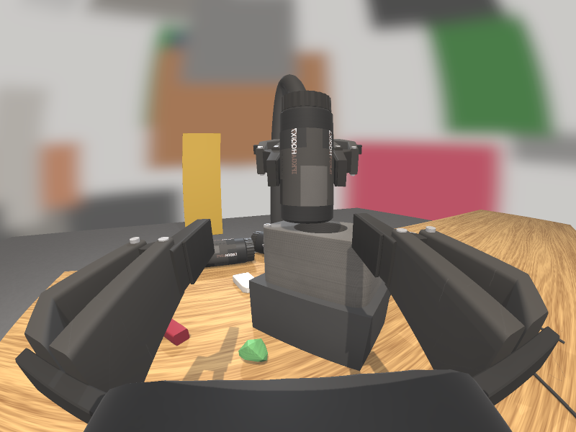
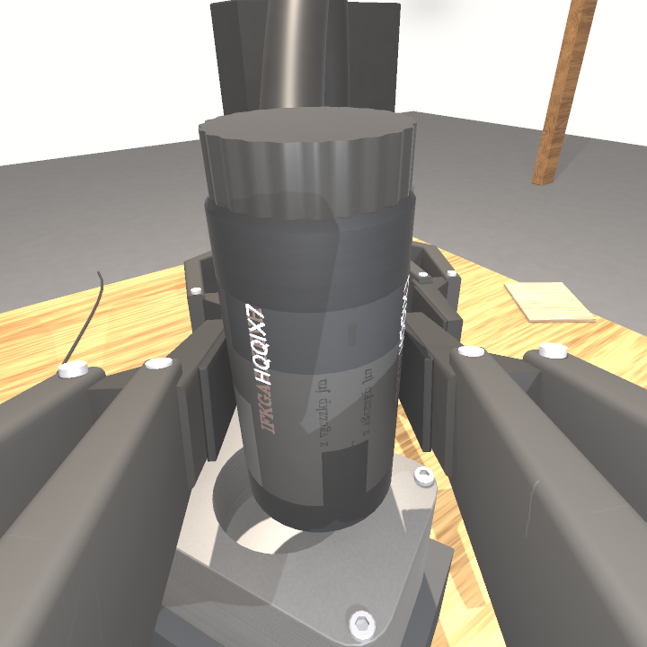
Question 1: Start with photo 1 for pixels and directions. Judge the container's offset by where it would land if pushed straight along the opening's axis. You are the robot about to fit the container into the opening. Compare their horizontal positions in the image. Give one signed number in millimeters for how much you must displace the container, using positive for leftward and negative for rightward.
-11 mm
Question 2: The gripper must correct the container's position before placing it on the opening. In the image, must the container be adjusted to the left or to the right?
To the right
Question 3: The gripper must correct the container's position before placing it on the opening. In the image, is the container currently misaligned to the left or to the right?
To the left
